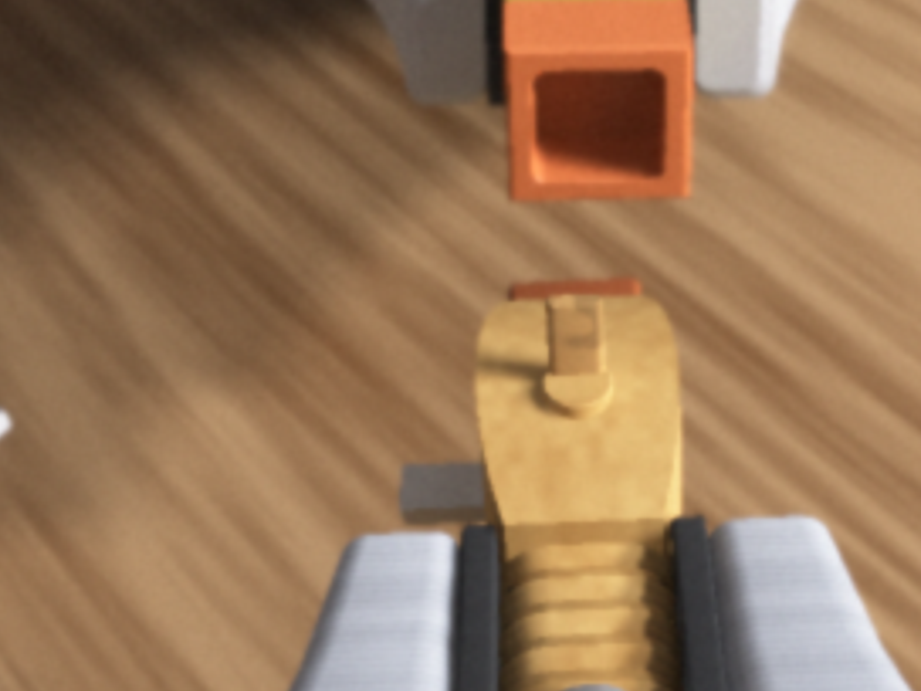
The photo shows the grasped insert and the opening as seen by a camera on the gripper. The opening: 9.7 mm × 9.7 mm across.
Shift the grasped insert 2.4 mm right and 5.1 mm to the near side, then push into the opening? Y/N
Yes. It's already straight, so go ahead.
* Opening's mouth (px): [598, 126]
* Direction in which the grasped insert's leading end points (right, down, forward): [-0.02, -0.45, 0.89]
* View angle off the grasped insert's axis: 40.2 degrees
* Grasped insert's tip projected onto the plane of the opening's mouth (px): [569, 186]
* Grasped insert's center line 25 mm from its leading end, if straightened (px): [588, 630]
